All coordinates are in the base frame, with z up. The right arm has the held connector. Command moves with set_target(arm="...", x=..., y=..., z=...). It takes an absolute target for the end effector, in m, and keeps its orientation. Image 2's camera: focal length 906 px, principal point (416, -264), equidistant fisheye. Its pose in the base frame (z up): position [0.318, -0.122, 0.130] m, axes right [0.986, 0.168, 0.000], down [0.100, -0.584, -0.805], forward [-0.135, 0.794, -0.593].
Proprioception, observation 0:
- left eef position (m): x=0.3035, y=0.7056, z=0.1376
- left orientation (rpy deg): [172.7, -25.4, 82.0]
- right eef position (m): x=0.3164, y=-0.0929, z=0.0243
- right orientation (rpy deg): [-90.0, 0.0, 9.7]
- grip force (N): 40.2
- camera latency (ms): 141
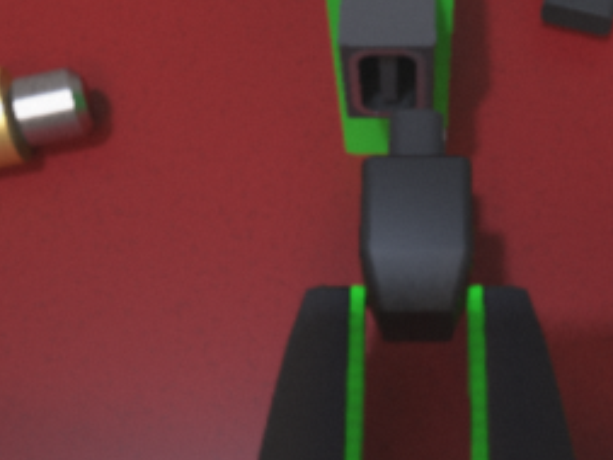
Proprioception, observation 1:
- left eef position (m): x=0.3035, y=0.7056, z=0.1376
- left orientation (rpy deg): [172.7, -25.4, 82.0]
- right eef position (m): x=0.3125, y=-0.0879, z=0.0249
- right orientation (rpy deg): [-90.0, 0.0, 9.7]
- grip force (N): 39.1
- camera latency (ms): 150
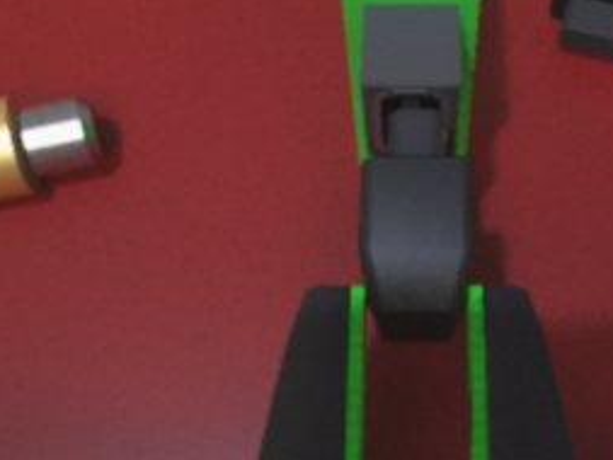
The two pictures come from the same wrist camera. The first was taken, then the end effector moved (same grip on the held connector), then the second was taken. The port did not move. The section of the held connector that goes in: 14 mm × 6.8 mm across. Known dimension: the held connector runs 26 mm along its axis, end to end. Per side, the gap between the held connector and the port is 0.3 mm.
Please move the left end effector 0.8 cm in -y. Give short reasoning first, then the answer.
Now at x=0.3035, y=0.7056, z=0.1376
Move by x=0.0000, y=-0.0080, z=0.0000
x: 0.3035 + 0.0000 = 0.3035
y: 0.7056 - 0.0080 = 0.6976
z: 0.1376 + 0.0000 = 0.1376
Final answer: set_target(arm="left", x=0.3035, y=0.6976, z=0.1376)

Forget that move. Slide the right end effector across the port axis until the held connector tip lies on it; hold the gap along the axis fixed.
set_target(arm="right", x=0.3118, y=-0.0880, z=0.0258)

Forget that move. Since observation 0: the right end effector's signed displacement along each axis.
x=-0.0039, y=0.0050, z=0.0006
